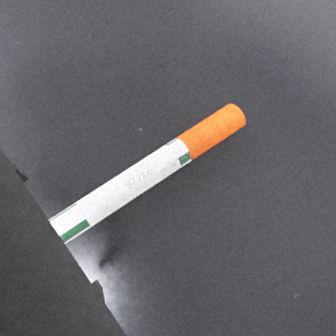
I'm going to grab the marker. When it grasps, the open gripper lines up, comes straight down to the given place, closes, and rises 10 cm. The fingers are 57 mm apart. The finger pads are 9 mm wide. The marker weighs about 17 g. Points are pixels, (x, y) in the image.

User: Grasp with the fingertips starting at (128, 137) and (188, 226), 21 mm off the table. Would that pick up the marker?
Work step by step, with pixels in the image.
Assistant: Way in: clear.
Between the pads: nothing. They close 5 mm short of it.
Answer: No
